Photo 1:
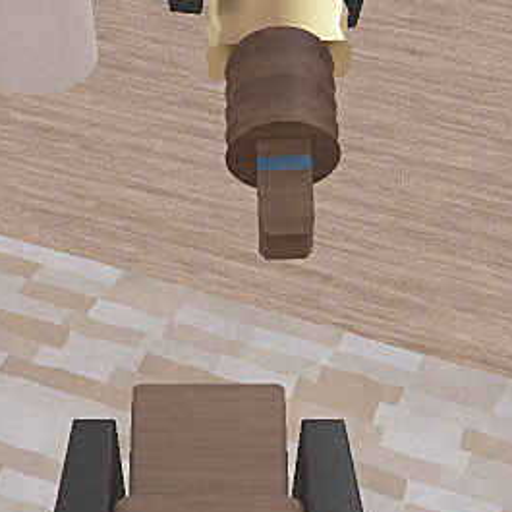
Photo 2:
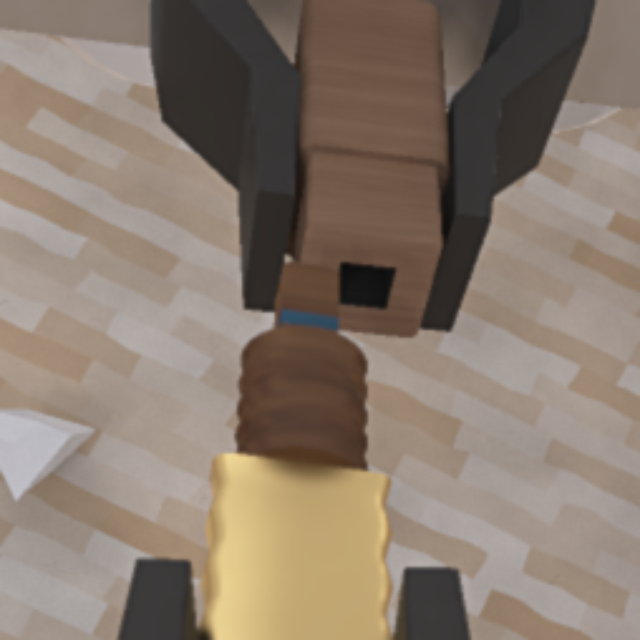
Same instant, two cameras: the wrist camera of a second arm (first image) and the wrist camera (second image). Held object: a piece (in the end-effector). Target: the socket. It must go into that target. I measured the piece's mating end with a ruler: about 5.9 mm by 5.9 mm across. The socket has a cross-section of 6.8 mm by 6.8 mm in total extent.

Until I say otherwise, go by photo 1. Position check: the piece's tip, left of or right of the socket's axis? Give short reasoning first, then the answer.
Leading end at [286, 247], socket at [208, 417]
Gap along the axis ≈ 14.1 mm
Pushed straight in, it lands at [291, 358]
Its miss has a component of 83.7 px right
Scale that way ≈ 9.22 px/mm
Offset = 83.7 / 9.22 = 9.1 mm
Final answer: right
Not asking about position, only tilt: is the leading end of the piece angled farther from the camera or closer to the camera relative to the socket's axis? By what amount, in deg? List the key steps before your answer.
Leading end at [286, 247]
30 mm back along its center line: [278, 49]
If it were straight, that would be at [278, 49]
The difference has a component of 0.0 px closer to the camera
At about 6.66 px/mm, that's 0.0 / 6.66 = 0.0 mm
Its tail end leans asin(0.0 / 30) = 0° that way
Final answer: 0 degrees
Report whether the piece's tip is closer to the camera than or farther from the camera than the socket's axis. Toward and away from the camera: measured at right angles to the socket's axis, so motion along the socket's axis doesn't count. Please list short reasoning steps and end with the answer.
Photo 1: leading end at [286, 247], socket at [208, 417]
Photo 2: leading end at [306, 279], socket at [364, 286]
Let g be the gap along the axis, d the offset away from photo 1's camera, and s the offset to the right in photo 1
s ≈ 9.1 mm
In photo 1 it looks 18.6 mm out along the axis: 0.88 g - 0.47 d + 0.02 s = 18.6
In photo 2 it looks -0.9 mm out along the axis: 0.68 g + 0.72 d - 0.16 s = -0.9
Solving: g = 14.2 mm, d = -12.6 mm
Final answer: closer
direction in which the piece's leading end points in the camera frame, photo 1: [0.00, 0.90, -0.43]
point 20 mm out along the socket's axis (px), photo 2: [364, 407]
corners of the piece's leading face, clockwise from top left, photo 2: [290, 260], [330, 266], [322, 296], [283, 291]
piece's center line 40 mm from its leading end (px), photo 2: [297, 584]
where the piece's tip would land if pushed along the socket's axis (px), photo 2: [309, 193]
